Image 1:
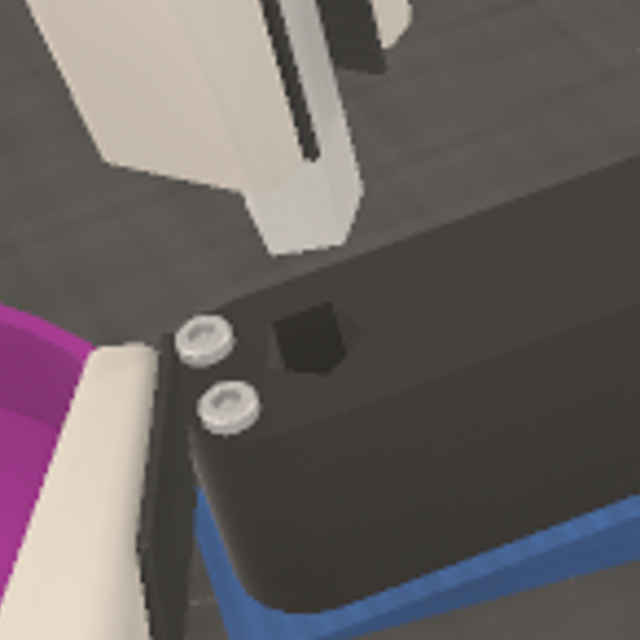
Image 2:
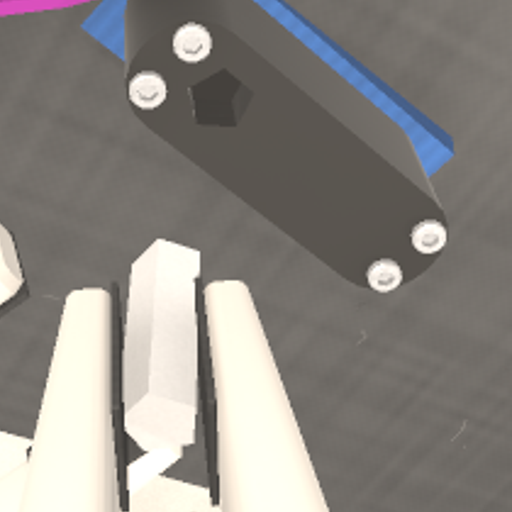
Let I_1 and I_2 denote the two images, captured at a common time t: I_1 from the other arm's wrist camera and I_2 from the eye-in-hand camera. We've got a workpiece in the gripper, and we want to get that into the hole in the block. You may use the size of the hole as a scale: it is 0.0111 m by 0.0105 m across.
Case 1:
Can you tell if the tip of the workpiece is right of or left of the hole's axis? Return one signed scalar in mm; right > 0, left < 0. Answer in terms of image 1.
3
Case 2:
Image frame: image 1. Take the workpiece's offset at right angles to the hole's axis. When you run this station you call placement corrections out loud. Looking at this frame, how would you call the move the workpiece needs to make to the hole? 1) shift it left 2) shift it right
1
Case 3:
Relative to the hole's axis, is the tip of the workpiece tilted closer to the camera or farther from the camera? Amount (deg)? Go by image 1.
farther, 6 degrees
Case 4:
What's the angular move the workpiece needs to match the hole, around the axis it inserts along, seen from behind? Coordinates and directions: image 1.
21 degrees clockwise
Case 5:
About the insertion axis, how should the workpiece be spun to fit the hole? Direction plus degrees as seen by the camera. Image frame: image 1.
CW 21°
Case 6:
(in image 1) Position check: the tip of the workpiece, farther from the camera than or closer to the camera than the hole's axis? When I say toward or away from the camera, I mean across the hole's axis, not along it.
closer
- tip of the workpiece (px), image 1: (306, 213)
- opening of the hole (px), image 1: (313, 339)
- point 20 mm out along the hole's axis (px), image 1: (270, 195)
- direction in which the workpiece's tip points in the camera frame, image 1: [0.15, 0.66, 0.74]
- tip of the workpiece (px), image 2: (168, 267)
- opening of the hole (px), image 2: (220, 100)
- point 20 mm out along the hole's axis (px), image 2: (230, 158)
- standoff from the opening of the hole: 30 mm
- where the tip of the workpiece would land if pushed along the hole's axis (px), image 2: (161, 170)
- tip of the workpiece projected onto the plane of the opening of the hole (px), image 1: (370, 437)
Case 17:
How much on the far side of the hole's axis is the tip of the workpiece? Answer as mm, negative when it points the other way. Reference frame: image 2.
12
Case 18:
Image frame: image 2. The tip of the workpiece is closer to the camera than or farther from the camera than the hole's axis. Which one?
farther
